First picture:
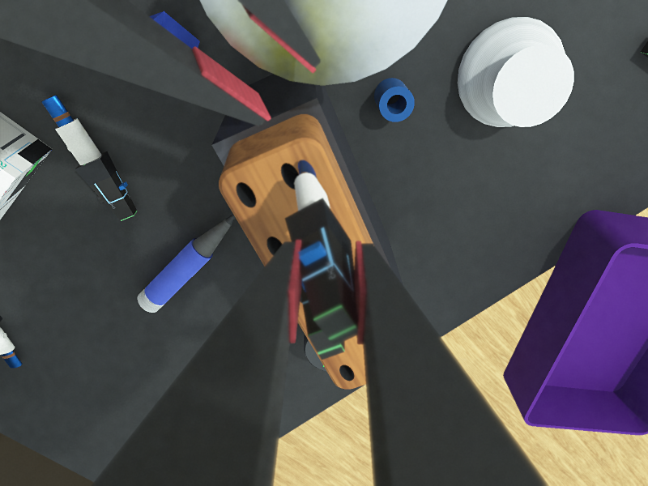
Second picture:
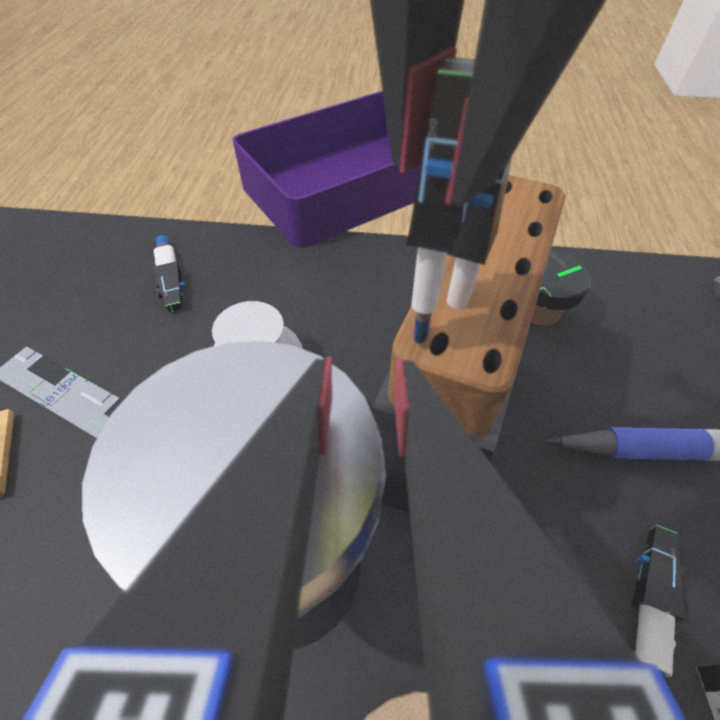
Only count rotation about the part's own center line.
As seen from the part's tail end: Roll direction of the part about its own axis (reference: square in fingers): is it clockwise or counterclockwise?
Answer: counterclockwise
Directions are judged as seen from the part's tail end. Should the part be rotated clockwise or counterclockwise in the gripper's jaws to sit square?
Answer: clockwise
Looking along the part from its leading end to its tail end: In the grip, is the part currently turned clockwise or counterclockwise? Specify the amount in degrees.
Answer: clockwise, 30°
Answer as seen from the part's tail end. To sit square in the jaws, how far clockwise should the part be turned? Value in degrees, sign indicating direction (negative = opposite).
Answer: +30
